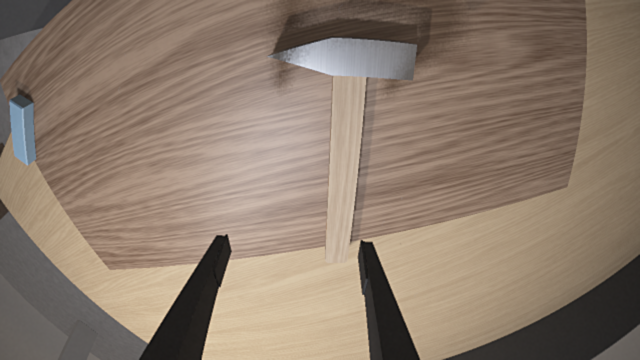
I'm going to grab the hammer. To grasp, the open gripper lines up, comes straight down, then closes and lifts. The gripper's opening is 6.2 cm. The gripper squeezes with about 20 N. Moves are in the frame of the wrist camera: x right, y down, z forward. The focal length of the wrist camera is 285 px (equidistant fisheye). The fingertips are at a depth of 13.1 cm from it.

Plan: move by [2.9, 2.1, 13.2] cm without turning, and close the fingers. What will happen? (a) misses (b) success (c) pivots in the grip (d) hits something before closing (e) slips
c

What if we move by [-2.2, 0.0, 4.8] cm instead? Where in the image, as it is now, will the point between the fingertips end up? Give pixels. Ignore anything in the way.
[267, 228]

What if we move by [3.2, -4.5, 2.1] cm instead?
[355, 154]

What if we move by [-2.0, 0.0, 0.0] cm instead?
[252, 245]

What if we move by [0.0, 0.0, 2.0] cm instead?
[296, 238]
